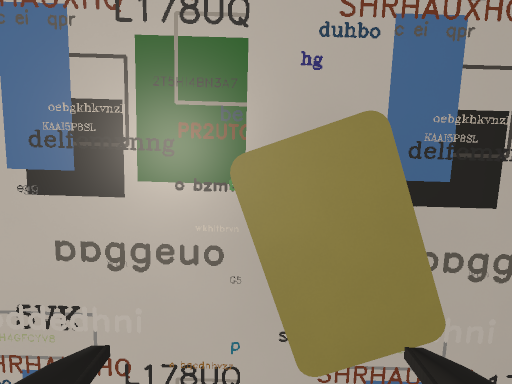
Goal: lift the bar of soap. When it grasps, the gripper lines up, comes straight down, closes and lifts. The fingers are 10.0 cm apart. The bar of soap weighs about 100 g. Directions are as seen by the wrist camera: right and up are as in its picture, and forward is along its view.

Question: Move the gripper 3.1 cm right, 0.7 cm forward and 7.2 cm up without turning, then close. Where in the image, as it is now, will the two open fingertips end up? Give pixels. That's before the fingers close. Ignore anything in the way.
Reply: (204, 142) and (477, 143)

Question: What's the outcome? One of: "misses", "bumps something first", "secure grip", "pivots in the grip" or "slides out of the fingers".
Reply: slides out of the fingers

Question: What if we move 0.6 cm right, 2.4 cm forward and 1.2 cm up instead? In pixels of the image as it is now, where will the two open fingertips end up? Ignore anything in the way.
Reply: (152, 290) and (389, 292)

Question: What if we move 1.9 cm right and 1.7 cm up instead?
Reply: (164, 300) and (458, 302)

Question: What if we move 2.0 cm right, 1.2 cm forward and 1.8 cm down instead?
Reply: (177, 381) and (439, 383)

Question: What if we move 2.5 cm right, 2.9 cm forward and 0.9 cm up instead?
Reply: (199, 294) and (428, 295)
